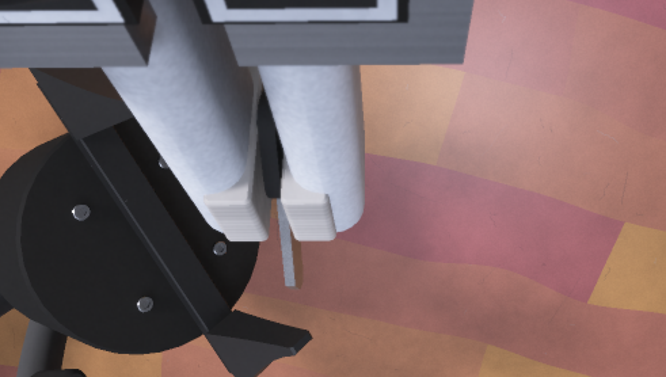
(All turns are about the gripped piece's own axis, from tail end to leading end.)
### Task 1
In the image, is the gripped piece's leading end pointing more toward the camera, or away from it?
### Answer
away
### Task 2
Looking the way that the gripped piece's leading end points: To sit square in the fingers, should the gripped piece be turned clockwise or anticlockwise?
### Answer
anticlockwise
